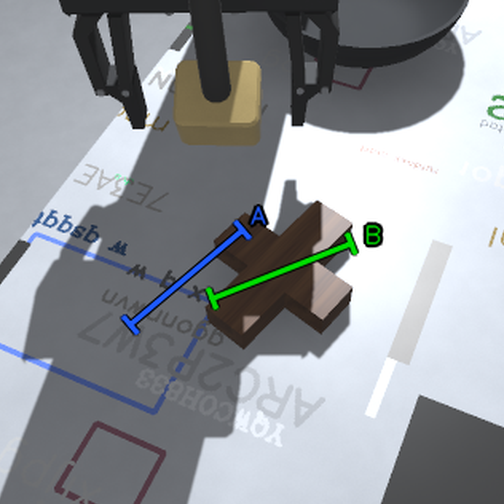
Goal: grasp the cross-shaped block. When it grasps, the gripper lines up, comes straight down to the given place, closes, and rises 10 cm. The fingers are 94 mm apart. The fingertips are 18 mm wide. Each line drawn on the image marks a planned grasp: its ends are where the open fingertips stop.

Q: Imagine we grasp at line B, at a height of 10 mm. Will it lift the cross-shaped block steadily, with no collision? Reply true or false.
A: false
